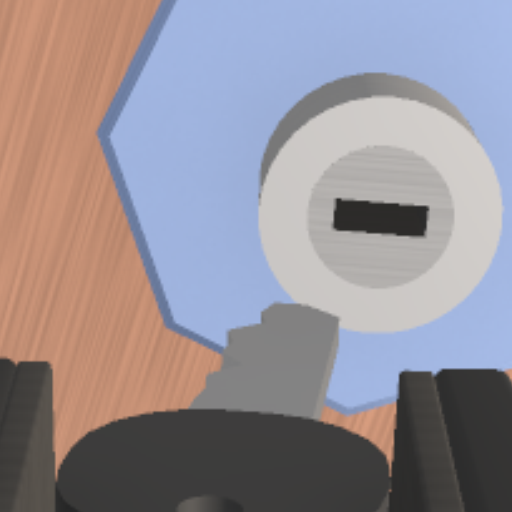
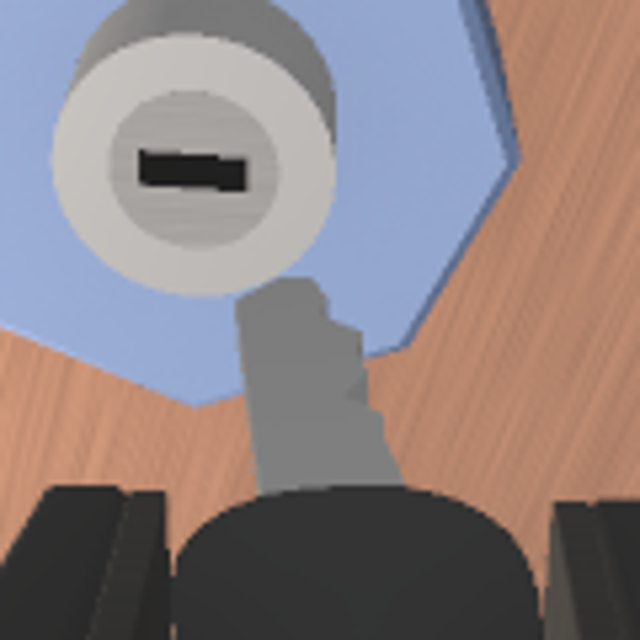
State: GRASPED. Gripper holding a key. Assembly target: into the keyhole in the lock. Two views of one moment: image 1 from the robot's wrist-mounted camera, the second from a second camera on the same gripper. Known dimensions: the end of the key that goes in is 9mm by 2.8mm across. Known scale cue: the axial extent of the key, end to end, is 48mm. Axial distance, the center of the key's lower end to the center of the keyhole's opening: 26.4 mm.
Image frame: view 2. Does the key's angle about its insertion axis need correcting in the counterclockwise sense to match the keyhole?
No.
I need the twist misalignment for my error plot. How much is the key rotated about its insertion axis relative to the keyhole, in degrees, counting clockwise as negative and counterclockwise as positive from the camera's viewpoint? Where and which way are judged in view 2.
3°
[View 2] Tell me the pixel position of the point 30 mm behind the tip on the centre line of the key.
(339, 534)
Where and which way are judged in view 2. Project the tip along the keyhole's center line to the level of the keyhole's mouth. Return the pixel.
(302, 150)
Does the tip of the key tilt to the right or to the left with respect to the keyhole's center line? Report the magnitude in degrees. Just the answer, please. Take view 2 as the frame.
Left, 7°
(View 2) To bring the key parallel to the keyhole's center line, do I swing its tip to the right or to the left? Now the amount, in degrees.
Right, 7°
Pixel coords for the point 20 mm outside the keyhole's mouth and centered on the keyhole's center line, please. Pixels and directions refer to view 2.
(174, 277)
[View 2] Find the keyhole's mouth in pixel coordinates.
(194, 171)
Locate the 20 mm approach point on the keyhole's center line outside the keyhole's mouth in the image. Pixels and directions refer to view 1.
(395, 275)
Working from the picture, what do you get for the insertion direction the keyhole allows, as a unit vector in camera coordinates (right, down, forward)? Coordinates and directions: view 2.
[-0.02, -0.56, 0.83]
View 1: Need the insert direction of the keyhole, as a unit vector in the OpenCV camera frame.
[0.00, -0.33, 0.94]
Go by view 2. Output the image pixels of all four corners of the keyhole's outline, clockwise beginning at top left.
(139, 149), (249, 158), (247, 192), (139, 184)
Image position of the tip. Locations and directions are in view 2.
(293, 294)
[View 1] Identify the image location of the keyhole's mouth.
(380, 218)
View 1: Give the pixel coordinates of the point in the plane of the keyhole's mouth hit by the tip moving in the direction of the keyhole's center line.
(286, 236)
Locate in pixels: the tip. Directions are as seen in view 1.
(289, 318)
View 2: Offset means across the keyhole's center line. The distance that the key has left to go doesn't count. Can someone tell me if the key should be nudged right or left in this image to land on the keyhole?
It should be nudged left.
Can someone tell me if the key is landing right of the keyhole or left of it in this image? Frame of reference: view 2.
It's landing right of it.
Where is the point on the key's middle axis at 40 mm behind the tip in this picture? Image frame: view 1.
(219, 510)
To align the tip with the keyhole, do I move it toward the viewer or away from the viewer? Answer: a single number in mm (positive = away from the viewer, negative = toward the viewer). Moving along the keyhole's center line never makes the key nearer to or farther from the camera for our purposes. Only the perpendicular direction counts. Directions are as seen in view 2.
3.4
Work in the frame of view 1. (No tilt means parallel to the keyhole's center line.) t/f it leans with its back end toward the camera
true
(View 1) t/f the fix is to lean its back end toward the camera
false
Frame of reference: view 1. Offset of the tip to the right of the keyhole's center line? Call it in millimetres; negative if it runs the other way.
-9.7
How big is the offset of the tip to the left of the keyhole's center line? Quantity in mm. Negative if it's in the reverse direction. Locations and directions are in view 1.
9.7
